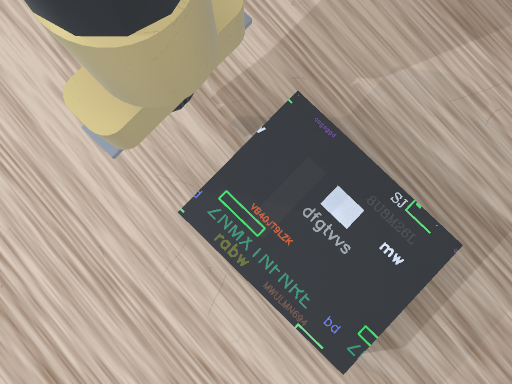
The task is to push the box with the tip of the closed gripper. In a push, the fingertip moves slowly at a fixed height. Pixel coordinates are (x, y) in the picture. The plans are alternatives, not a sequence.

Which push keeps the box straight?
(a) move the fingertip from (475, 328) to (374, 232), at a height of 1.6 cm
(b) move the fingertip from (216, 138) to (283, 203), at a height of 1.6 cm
(b)
